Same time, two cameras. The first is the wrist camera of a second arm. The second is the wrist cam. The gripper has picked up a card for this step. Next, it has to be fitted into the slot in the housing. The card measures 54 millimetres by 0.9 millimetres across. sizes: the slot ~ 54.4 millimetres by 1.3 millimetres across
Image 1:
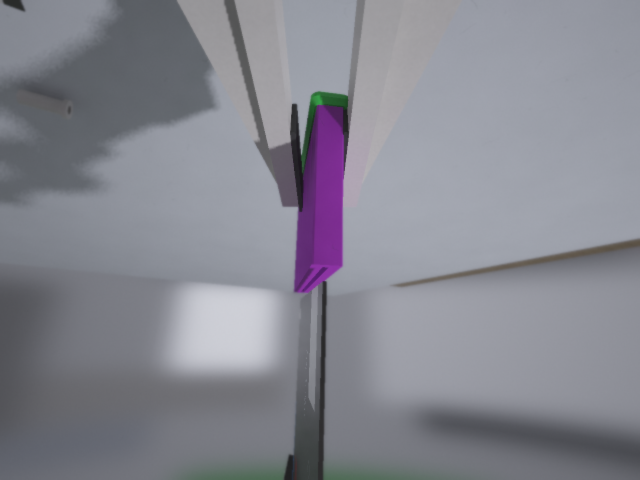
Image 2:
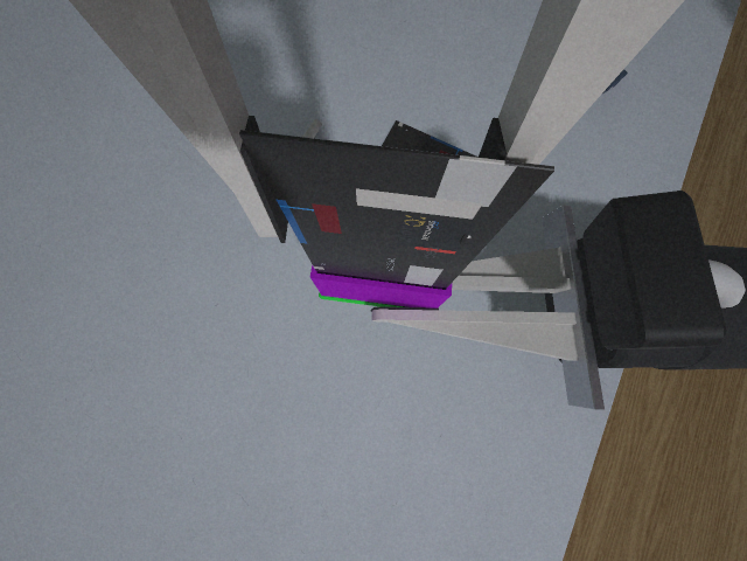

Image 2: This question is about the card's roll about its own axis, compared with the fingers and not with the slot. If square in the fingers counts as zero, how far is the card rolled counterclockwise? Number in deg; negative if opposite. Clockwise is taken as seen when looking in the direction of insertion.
-7
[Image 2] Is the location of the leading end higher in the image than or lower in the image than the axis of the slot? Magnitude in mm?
higher, 0.1 mm
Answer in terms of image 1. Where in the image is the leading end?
(309, 292)
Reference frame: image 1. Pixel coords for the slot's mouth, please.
(310, 283)
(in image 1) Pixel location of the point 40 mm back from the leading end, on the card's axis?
(303, 462)
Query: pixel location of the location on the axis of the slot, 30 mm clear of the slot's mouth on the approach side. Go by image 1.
(305, 404)
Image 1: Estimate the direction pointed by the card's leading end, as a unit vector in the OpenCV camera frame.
[0.03, -0.96, 0.29]
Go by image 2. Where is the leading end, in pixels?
(381, 278)
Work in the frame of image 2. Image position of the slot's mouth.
(381, 280)
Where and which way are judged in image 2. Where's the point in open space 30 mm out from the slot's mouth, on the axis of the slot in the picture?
(383, 257)
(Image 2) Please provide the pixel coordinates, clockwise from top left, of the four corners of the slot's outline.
(319, 270), (443, 286), (443, 289), (318, 273)
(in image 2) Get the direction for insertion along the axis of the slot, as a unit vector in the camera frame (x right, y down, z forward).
[-0.01, 0.28, 0.96]
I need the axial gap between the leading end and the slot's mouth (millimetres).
2.4 mm
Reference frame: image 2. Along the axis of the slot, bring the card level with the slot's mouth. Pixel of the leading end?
(381, 279)
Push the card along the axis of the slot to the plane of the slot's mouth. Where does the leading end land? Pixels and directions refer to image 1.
(309, 283)
